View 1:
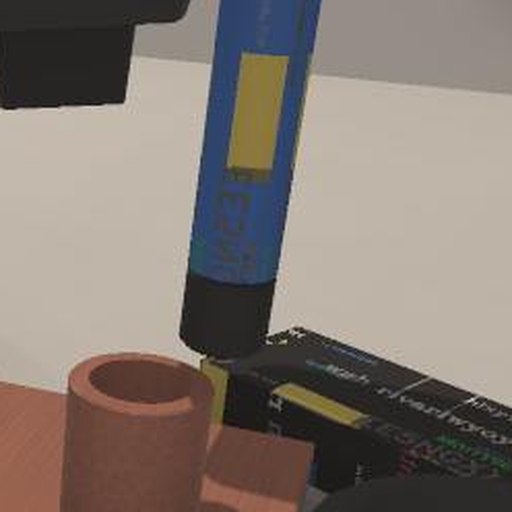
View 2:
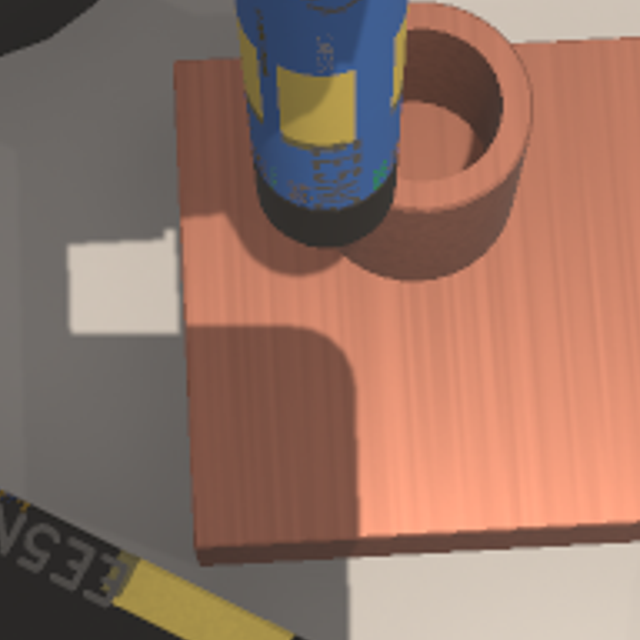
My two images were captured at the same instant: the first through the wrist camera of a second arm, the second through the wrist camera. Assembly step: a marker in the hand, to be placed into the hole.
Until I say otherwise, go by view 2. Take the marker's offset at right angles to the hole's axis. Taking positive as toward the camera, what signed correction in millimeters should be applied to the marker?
-11.5 mm
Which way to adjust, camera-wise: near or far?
Far.
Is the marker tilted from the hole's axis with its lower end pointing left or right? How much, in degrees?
1° right
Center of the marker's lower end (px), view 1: (221, 344)
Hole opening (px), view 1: (141, 380)
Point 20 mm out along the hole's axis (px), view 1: (152, 266)
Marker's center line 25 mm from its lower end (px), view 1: (241, 200)
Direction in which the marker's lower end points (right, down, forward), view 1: [-0.07, 0.90, 0.42]
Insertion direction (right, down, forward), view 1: [-0.06, 0.91, 0.42]
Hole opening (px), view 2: (421, 104)
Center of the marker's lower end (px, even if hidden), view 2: (326, 184)
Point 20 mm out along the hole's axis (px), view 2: (430, 31)
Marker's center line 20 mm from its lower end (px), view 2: (324, 115)
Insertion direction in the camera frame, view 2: [0.00, 0.25, 0.97]
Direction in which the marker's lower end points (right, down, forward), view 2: [0.01, 0.25, 0.97]
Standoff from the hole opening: 4.8 mm
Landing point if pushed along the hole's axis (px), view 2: (326, 198)
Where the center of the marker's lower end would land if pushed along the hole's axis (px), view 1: (218, 369)
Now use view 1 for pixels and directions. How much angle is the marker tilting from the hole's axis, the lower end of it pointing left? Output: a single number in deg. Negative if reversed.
1
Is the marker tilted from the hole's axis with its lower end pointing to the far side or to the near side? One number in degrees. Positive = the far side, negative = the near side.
0
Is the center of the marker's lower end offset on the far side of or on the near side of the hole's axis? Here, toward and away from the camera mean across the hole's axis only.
Far side
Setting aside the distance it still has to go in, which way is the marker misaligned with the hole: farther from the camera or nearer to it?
Farther
